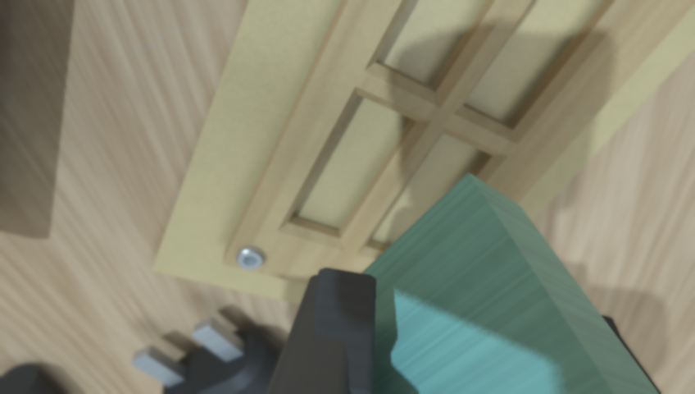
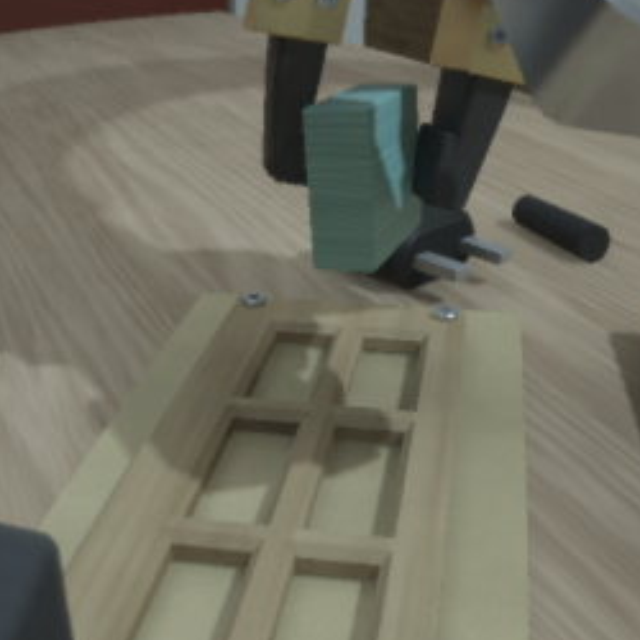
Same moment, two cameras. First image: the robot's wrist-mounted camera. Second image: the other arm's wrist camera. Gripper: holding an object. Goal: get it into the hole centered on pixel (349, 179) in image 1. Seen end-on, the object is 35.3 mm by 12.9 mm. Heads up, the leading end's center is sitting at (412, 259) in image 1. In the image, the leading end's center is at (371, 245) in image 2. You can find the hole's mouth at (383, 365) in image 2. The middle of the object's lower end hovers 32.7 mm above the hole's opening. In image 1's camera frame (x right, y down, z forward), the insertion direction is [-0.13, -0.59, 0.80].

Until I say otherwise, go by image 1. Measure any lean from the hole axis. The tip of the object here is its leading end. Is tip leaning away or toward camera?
toward
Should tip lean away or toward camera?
away
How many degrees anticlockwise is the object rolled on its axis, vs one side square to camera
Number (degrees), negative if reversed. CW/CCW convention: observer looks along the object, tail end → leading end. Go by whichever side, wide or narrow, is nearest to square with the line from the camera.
+32
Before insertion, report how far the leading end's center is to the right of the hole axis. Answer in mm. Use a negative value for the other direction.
+7
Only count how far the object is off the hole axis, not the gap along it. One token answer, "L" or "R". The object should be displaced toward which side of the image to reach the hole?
L
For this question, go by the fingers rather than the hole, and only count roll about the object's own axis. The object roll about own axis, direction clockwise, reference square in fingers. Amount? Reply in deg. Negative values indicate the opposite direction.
+29
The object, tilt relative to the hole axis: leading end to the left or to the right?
Left
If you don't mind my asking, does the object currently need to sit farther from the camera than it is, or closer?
farther
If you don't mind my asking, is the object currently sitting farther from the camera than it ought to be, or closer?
closer
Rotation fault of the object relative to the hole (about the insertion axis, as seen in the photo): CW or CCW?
CW
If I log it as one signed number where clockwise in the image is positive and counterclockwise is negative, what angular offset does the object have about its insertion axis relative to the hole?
10°
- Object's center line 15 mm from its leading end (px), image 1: (445, 341)
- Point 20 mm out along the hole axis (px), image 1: (362, 237)
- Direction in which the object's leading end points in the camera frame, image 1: [-0.18, -0.64, 0.75]
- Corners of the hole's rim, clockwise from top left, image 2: (362, 329), (421, 334), (408, 406), (340, 400)
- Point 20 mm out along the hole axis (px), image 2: (386, 287)
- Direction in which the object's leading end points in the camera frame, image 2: [0.04, 0.88, 0.48]
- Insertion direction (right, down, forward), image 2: [-0.04, 0.85, 0.52]
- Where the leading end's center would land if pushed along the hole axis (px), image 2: (367, 379)
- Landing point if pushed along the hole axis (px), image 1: (376, 156)
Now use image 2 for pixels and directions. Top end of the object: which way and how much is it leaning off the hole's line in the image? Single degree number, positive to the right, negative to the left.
-4°
